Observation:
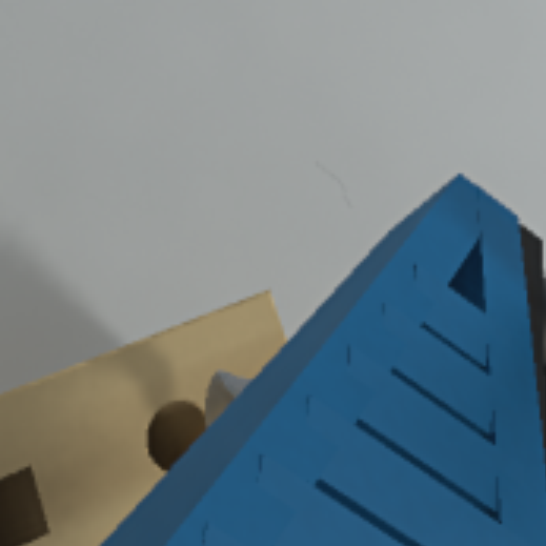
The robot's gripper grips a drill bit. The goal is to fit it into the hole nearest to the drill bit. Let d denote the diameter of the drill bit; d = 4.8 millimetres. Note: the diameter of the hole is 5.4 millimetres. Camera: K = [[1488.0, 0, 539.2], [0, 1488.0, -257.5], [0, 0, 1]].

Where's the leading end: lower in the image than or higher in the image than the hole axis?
higher
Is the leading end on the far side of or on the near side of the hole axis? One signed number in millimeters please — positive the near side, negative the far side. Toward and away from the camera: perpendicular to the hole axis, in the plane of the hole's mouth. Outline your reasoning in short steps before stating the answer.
Leading end at (217, 404), hole at (179, 436)
Gap along the axis ≈ 5.1 mm
Pushed straight in, it lands at (191, 416)
Its miss has a component of 18.3 px to the far side
Scale that way ≈ 12.32 px/mm
Offset = 18.3 / 12.32 = 1.5 mm
=> -1.5
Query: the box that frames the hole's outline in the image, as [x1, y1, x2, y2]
[147, 400, 211, 474]
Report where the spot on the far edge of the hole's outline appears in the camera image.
(209, 422)
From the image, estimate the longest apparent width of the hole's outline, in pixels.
74 px
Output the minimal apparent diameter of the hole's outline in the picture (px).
64 px
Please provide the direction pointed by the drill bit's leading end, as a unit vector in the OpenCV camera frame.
[-0.64, 0.41, 0.65]
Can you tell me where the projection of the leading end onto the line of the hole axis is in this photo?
(205, 424)
